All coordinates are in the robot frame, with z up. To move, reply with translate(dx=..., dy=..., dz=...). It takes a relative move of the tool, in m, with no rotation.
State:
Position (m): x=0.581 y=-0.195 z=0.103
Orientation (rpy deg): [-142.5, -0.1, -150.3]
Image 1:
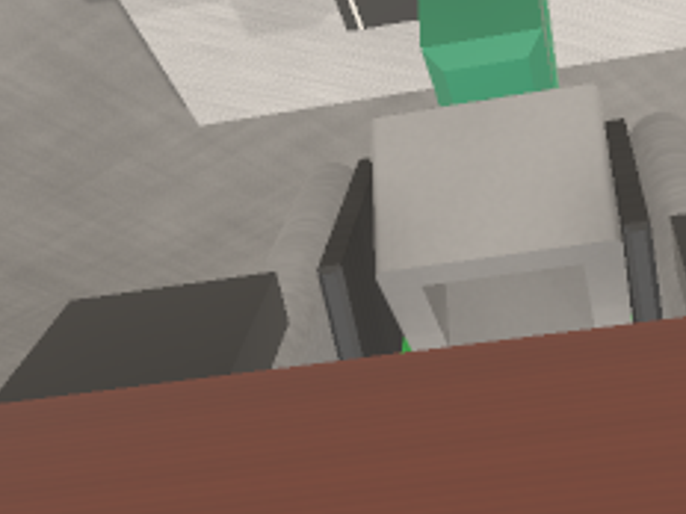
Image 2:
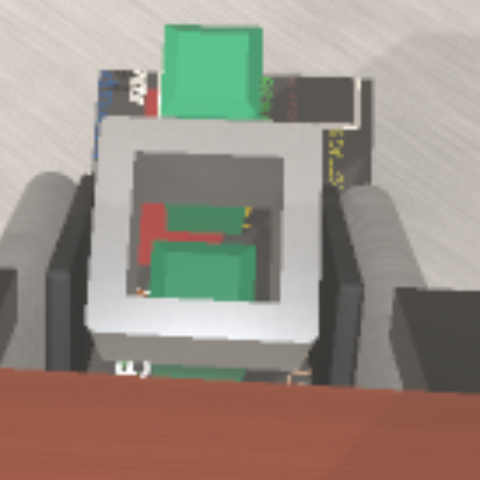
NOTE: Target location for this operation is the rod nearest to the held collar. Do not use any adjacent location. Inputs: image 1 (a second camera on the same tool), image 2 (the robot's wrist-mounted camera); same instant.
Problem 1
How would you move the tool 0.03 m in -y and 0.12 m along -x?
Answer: translate(dx=-0.120, dy=-0.030, dz=0.000)
